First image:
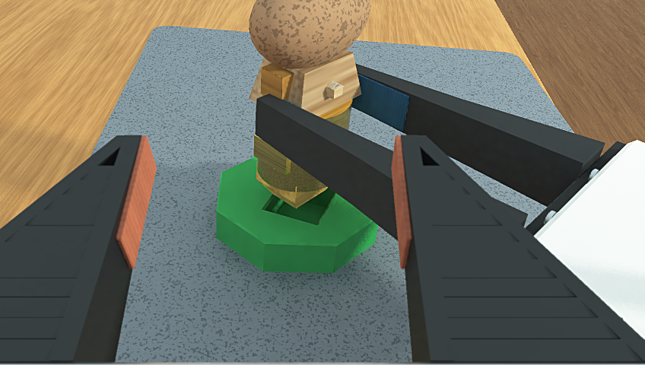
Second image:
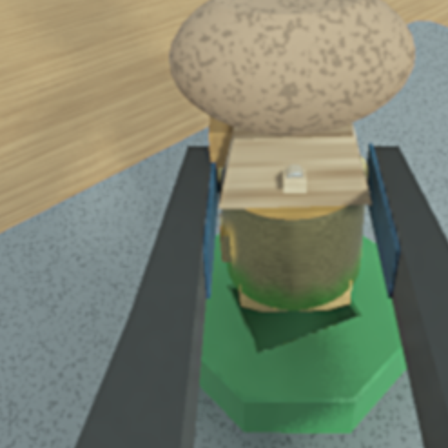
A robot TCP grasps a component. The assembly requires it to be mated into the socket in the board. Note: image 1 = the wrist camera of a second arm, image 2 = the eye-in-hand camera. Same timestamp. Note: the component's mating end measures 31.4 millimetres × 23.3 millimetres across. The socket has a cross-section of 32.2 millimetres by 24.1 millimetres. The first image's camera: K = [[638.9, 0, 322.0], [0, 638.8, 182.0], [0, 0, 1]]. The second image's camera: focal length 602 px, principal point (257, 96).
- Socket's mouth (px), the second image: (292, 300)

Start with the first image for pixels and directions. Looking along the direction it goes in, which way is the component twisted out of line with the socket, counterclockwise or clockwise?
It's twisted 22° clockwise out of line.

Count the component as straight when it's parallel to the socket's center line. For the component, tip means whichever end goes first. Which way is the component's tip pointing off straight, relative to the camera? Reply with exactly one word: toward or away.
away
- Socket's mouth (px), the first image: (303, 196)
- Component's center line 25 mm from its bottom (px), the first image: (302, 146)
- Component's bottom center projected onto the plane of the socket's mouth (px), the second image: (293, 292)

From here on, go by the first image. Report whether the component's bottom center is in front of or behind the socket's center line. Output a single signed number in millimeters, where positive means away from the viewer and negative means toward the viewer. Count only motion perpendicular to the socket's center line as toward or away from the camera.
+2.1

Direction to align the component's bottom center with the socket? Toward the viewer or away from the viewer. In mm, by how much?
2.1 mm toward
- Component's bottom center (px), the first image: (298, 192)
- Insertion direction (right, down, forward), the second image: [0.00, 0.84, 0.54]
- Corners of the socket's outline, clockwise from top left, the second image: (230, 286), (321, 257), (357, 314), (259, 350)
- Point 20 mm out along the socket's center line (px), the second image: (294, 254)
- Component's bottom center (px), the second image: (293, 291)
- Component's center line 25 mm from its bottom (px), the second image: (292, 234)

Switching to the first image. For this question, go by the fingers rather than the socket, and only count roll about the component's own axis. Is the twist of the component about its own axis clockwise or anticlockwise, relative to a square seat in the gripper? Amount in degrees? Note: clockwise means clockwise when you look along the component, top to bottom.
0°

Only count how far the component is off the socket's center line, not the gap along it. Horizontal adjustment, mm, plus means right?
2.1 mm

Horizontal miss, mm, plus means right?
-2.1 mm
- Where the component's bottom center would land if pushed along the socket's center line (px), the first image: (298, 193)

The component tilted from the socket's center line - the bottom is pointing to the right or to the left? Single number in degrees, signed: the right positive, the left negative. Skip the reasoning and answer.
+1
